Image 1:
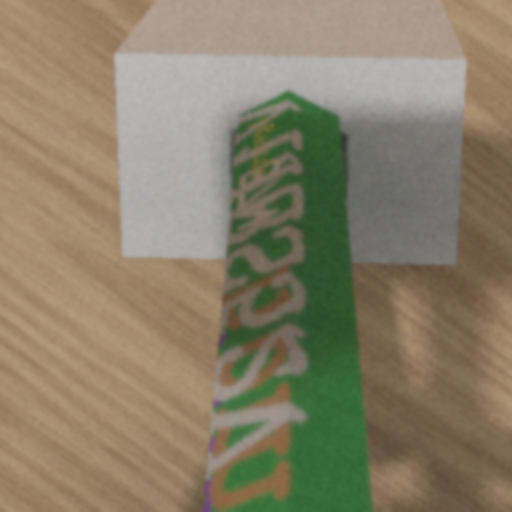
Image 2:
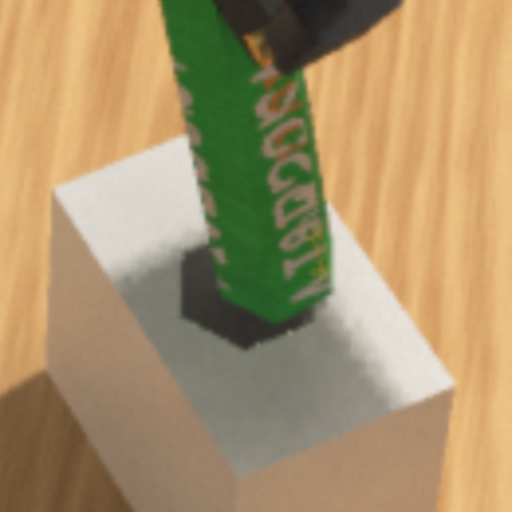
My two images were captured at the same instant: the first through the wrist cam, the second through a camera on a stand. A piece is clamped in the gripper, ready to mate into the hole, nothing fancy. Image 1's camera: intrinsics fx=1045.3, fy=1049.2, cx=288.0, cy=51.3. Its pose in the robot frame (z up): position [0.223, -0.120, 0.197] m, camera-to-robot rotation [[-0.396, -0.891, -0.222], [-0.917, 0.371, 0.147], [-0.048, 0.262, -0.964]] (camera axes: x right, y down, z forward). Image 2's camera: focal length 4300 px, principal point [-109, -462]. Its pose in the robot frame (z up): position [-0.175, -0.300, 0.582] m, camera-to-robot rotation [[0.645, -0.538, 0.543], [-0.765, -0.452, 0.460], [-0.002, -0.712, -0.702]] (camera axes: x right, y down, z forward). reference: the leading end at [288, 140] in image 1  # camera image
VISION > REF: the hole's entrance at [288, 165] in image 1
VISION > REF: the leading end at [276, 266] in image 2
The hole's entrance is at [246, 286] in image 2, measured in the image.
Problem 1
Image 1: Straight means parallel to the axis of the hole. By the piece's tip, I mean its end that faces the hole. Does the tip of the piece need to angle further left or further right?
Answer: Further right
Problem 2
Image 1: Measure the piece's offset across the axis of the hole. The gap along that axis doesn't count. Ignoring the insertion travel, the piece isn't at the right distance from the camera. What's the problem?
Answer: It's too close to the camera.
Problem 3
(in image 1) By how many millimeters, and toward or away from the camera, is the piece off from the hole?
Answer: 5.3 mm toward the camera.
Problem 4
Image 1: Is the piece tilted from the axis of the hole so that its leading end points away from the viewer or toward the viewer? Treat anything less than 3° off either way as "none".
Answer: toward
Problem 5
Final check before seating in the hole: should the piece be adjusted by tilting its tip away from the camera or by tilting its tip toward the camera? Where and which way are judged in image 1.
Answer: It should be adjusted by tilting its tip 11° away from the camera.
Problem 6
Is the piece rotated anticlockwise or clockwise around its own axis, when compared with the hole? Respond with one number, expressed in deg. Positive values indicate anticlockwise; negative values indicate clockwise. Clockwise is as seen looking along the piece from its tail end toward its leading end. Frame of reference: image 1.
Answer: 0
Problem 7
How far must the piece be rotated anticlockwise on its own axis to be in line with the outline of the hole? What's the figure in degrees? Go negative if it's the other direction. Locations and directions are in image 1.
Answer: 0
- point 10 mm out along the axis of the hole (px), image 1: [286, 187]
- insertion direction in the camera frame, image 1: [0.05, -0.26, 0.96]
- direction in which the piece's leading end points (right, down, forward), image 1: [0.00, -0.45, 0.89]
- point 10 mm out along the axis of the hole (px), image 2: [249, 248]
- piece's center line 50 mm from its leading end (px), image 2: [246, 106]
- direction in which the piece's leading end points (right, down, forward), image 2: [0.16, 0.60, 0.78]
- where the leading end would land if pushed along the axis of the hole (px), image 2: [275, 274]
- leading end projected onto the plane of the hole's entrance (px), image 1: [289, 136]
